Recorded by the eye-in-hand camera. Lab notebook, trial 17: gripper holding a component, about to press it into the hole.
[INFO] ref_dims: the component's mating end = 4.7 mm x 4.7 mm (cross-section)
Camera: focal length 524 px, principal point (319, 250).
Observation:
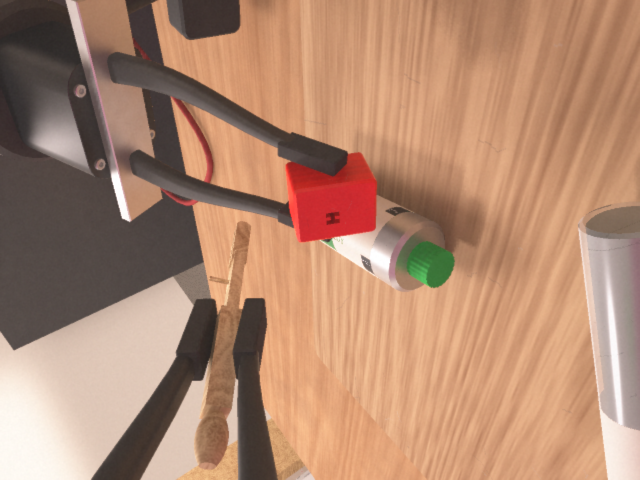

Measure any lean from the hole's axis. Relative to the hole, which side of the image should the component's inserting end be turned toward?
Left

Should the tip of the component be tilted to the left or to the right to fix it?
The tip should be tilted to the left.

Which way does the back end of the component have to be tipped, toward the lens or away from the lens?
Toward the lens

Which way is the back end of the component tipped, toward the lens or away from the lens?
Away from the lens

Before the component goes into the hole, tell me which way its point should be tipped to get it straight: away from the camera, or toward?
Away

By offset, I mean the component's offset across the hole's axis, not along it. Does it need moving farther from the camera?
Yes.

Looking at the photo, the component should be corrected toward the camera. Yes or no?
No

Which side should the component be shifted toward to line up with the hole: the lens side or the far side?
the far side

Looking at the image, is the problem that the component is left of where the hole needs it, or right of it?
It's left of it.

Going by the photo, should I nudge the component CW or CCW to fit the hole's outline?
Nudge it 22.1° CCW.

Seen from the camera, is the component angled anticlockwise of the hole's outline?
No

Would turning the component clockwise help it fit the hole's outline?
No.

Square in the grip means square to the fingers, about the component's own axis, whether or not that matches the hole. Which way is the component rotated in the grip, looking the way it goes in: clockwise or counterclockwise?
clockwise
